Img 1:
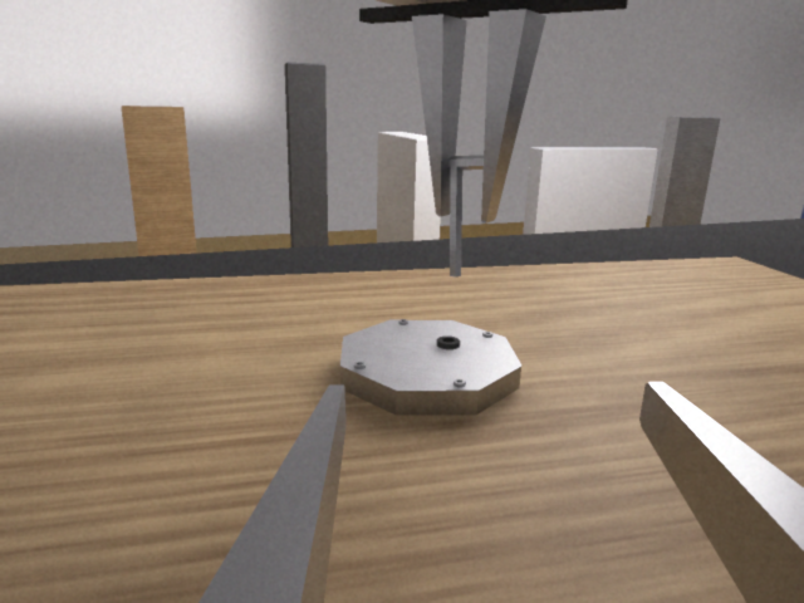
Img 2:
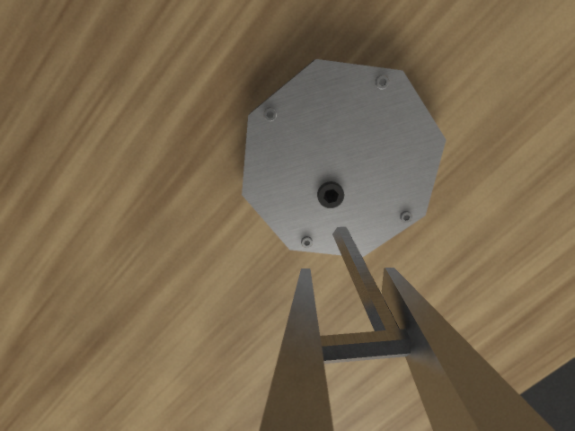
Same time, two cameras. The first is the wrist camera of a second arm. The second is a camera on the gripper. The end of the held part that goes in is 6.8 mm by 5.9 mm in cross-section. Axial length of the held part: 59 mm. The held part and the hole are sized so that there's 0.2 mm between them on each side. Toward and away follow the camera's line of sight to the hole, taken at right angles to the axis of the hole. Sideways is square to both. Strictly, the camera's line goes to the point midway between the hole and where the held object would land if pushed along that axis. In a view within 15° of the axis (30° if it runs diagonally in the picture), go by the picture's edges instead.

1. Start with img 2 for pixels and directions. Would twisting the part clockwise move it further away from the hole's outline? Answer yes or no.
Yes
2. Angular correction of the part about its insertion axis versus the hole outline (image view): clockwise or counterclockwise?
counterclockwise
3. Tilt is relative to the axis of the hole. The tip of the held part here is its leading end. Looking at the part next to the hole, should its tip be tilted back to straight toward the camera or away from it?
Its tip should be tilted back away from the camera.
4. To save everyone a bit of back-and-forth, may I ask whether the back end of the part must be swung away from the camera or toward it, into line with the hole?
Toward
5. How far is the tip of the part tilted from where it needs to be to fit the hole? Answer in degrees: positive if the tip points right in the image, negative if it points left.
-4°
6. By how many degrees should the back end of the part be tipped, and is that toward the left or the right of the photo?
4°, toward the left.
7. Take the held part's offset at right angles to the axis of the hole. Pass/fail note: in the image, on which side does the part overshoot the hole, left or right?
Left
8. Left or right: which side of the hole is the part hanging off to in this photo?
left
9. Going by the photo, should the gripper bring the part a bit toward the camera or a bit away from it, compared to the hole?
A bit toward the camera, 3 mm.
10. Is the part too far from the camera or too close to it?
Too far from the camera, by 3 mm.
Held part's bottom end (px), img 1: (455, 276)
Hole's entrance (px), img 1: (448, 339)
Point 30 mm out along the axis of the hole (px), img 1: (451, 285)
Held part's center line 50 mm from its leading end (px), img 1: (456, 175)
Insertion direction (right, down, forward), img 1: [-0.03, 0.95, 0.32]
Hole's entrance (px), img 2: (331, 196)
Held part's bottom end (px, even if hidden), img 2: (340, 233)
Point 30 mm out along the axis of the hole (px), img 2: (339, 221)
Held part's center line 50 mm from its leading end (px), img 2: (385, 326)
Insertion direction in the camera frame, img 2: [-0.01, -0.37, 0.93]
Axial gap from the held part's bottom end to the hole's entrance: 34 mm
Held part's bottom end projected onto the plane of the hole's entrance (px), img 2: (330, 203)
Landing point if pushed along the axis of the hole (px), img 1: (451, 338)
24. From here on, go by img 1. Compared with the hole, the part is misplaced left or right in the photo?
Right
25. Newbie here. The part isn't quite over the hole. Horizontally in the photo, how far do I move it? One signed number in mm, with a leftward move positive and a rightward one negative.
+2 mm
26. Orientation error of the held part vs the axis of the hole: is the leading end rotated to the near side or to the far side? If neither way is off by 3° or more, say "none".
Near side
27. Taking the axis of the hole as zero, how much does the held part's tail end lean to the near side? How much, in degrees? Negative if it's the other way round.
-8
